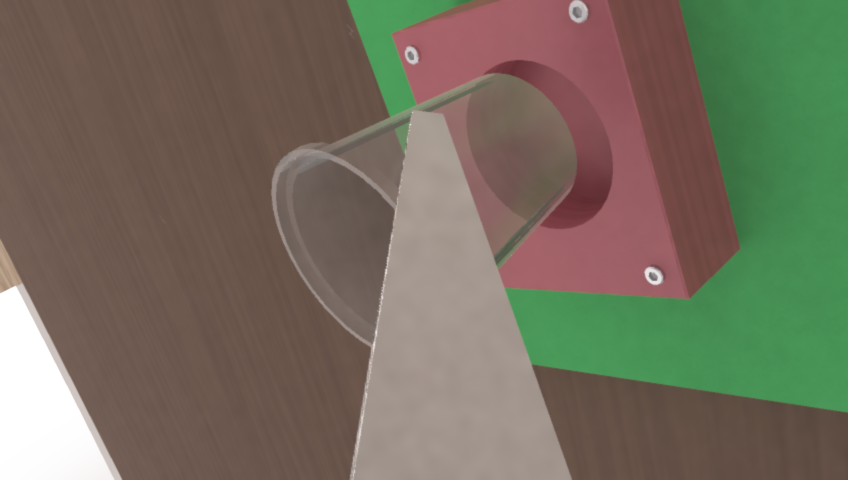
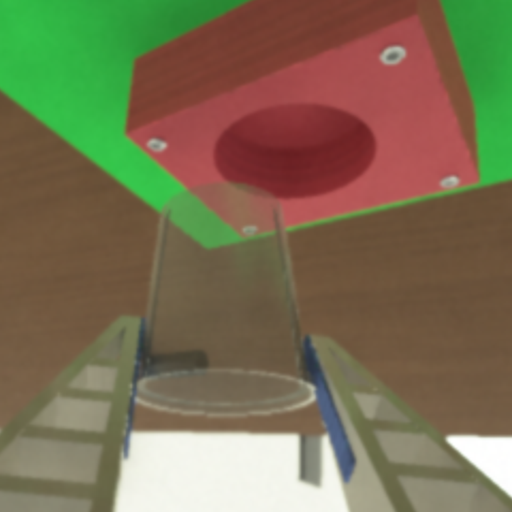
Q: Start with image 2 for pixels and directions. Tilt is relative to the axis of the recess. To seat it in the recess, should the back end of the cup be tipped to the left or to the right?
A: left

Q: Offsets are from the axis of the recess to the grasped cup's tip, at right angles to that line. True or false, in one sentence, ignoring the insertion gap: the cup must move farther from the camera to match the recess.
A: True, it must move farther from the camera.

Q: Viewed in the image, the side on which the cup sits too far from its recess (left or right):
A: Left
